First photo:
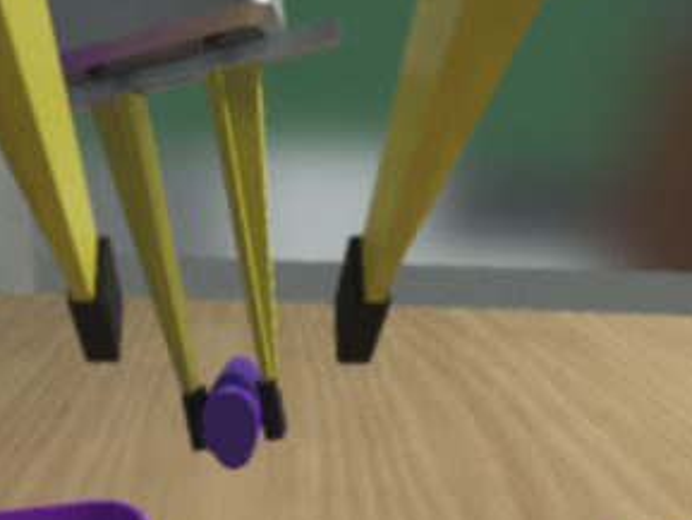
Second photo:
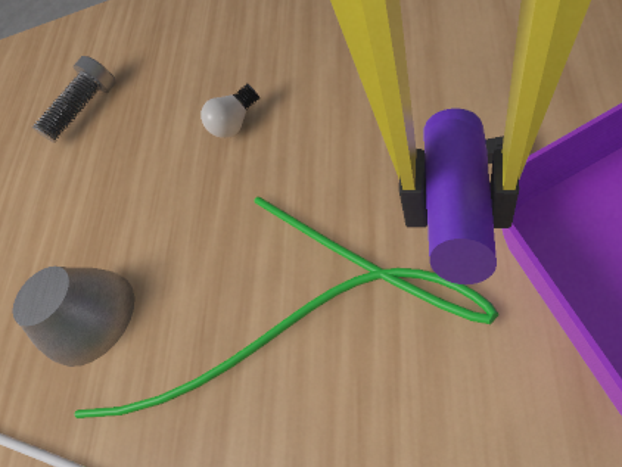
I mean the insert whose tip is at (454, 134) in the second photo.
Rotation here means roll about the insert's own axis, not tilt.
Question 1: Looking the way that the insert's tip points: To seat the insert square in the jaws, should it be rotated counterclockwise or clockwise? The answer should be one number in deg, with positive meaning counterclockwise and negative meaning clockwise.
-9
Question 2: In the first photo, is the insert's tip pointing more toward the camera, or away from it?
Toward
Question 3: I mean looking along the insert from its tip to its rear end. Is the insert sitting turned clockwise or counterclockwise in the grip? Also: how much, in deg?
Clockwise, 9 degrees
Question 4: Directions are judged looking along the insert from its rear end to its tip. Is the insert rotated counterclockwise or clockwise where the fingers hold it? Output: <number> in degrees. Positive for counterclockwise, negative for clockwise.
9
